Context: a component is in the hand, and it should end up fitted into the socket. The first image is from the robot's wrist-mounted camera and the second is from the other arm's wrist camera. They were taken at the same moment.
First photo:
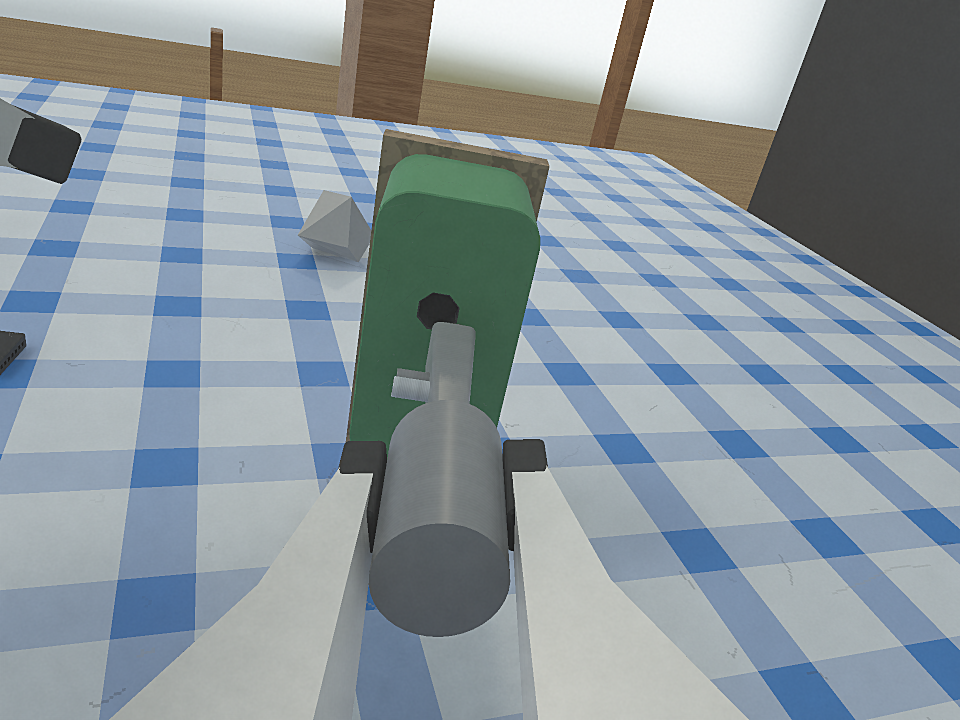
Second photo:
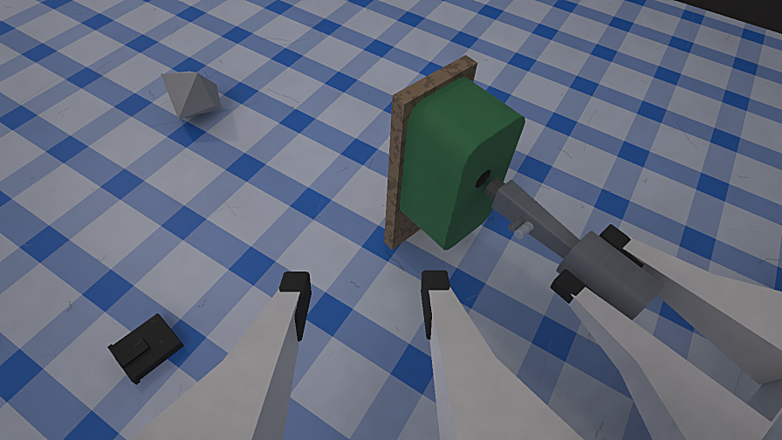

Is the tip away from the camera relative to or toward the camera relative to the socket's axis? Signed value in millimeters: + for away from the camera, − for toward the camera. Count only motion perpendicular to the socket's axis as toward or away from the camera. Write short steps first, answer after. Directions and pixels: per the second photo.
The second photo: tip at (491, 185), socket at (483, 179)
The first photo: tip at (450, 338), socket at (438, 312)
Let g be the gap along the axis, d the offset away from the second photo's camera, and s the offset downward in the second photo
s ≈ 0.1 mm
In the second photo it looks 4.4 mm out along the axis: 0.94 g + 0.33 d = 4.4
In the first photo it looks 5.6 mm out along the axis: 0.44 g + 0.75 d + 0.5 s = 5.6
Solving: g = 2.6 mm, d = 5.9 mm
Answer: 5.9
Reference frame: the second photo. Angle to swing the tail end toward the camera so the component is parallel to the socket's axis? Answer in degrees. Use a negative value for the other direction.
0
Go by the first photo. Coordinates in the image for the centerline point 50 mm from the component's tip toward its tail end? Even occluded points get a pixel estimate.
(444, 480)
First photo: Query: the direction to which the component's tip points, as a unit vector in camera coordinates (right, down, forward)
[-0.02, -0.49, 0.87]
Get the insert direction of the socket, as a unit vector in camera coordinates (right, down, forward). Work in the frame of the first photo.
[-0.02, -0.49, 0.87]
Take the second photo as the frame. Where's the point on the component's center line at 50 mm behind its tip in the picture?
(590, 264)
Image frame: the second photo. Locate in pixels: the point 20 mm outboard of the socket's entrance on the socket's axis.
(520, 208)
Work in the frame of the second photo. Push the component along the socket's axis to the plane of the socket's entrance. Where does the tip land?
(486, 182)
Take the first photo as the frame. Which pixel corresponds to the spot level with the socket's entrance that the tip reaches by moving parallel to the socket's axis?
(451, 333)
